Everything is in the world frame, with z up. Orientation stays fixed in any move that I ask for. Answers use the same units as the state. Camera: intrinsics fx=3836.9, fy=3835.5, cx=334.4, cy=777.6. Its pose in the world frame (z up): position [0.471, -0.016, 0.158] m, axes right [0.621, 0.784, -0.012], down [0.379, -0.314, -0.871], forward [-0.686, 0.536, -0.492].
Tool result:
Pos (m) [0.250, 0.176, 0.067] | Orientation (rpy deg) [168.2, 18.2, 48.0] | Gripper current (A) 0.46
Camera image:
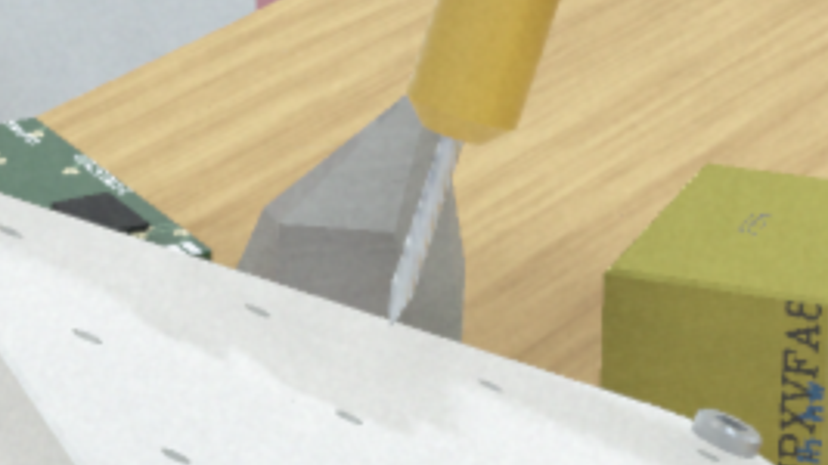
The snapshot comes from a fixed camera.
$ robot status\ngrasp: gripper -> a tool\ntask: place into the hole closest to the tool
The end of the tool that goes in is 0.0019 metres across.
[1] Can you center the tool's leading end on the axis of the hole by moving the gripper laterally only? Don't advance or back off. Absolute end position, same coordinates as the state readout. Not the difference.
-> [0.250, 0.176, 0.067]

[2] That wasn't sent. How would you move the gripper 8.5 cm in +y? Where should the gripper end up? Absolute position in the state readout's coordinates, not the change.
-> [0.250, 0.261, 0.067]
